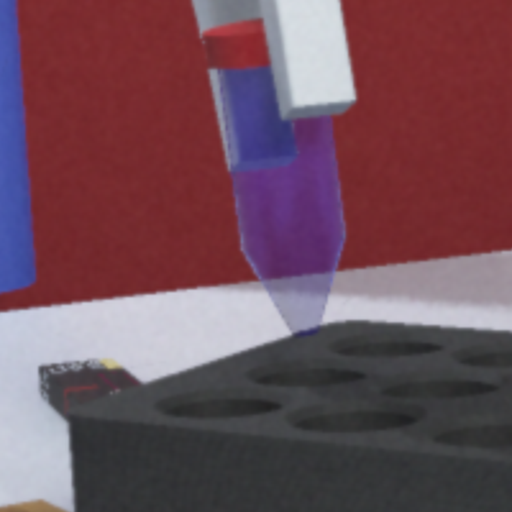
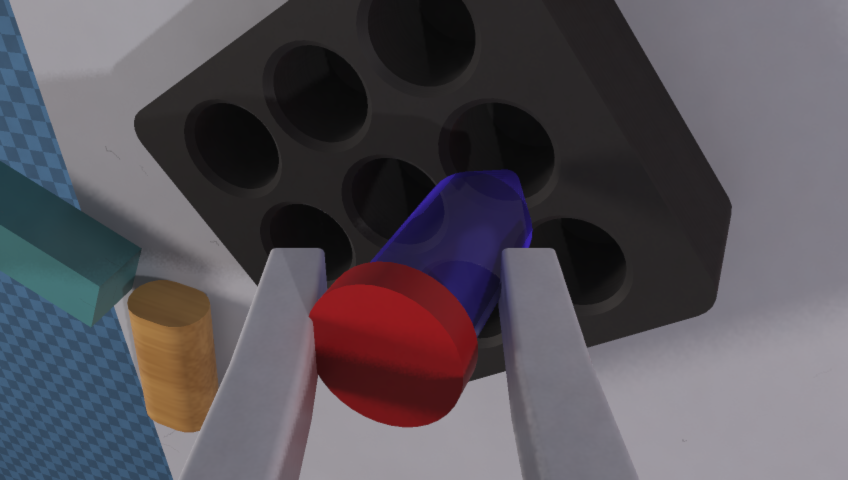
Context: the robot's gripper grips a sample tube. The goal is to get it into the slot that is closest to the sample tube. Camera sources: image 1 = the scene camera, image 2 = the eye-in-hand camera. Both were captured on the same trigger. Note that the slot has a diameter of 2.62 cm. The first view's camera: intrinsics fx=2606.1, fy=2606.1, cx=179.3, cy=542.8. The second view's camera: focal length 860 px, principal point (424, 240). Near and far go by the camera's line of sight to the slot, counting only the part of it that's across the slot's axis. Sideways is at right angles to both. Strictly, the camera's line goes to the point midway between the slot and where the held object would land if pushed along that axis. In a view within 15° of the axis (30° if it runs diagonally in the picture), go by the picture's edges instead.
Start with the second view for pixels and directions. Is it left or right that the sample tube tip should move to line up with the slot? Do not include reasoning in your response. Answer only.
Left
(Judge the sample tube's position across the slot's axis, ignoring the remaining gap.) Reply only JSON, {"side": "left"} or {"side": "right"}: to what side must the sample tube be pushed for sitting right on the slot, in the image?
{"side": "left"}
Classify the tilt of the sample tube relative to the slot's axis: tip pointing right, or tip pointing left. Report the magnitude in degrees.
Right, 3°
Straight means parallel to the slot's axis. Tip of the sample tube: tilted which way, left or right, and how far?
3° to the right
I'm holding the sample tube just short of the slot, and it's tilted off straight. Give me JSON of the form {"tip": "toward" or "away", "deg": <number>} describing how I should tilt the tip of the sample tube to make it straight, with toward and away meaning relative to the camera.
{"tip": "toward", "deg": 4}
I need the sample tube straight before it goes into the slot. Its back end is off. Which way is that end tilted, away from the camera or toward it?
Toward the camera.
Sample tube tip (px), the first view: (305, 333)
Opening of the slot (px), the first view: (310, 372)
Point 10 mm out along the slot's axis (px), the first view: (308, 328)
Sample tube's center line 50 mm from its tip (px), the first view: (276, 113)
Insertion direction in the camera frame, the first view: [0.06, 0.96, 0.26]
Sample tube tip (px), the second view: (507, 181)
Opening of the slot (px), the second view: (498, 157)
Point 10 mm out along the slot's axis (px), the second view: (485, 178)
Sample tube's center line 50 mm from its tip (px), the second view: (426, 295)
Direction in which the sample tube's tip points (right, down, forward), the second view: [0.37, -0.47, 0.80]
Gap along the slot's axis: 8.1 mm
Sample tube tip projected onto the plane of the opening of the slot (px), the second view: (517, 164)
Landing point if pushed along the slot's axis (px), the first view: (307, 368)
